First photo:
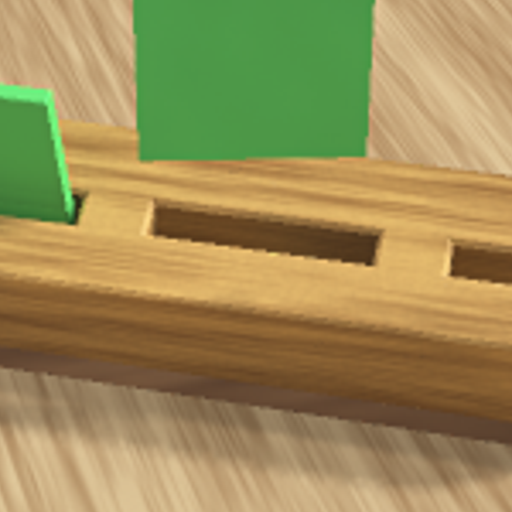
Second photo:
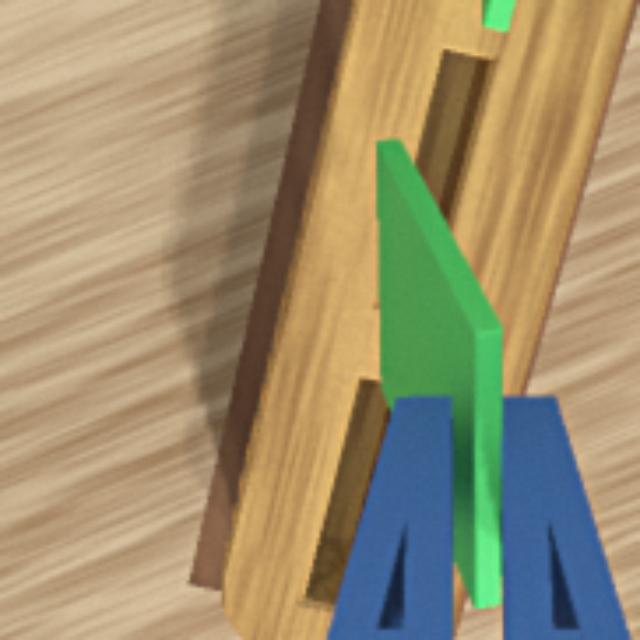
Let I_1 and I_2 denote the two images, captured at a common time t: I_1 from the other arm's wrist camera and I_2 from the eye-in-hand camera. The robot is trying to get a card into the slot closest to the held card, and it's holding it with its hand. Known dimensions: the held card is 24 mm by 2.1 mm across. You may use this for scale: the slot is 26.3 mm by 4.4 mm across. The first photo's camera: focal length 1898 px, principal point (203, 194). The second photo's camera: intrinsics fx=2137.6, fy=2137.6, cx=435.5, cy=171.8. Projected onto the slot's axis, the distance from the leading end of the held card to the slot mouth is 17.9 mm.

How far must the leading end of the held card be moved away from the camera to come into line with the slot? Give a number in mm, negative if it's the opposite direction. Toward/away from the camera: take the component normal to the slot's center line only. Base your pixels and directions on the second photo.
0
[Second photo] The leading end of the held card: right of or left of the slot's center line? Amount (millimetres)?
left, 3 mm
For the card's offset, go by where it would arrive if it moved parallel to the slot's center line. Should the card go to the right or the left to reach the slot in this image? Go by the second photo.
The right
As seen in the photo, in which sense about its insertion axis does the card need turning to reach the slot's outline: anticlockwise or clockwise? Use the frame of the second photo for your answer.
clockwise
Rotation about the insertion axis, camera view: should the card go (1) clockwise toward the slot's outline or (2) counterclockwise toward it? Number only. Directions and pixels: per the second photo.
1
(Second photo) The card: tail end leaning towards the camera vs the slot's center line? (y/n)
no
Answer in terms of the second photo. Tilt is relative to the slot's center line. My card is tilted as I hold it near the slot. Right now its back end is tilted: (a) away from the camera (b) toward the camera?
a
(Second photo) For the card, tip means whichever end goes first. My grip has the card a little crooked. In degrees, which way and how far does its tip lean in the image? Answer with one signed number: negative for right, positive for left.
15°
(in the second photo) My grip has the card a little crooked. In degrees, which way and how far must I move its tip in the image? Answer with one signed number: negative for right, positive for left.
-15°
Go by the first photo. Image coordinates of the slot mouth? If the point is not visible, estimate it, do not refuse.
(261, 232)
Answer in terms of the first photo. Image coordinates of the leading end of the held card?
(252, 154)
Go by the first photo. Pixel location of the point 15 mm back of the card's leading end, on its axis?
(253, 33)
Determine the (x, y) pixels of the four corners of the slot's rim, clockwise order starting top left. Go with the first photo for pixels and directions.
(154, 202), (379, 232), (372, 263), (145, 232)
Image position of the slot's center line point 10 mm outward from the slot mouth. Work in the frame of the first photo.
(258, 176)
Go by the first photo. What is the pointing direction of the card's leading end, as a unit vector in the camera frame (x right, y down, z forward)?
[0.01, 0.81, 0.59]
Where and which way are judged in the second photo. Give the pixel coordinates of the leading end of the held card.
(389, 265)
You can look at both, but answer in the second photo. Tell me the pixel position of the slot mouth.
(433, 185)
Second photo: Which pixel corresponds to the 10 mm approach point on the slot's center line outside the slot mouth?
(431, 231)
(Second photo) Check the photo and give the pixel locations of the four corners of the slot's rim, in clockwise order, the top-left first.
(443, 50), (490, 61), (424, 313), (378, 304)
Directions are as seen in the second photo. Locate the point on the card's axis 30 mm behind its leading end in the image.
(481, 459)
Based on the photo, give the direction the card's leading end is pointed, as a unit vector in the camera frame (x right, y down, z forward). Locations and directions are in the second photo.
[-0.24, -0.43, 0.87]
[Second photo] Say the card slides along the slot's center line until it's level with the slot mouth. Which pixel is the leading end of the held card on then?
(396, 181)
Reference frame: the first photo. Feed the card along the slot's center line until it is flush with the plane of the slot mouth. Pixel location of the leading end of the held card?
(259, 256)
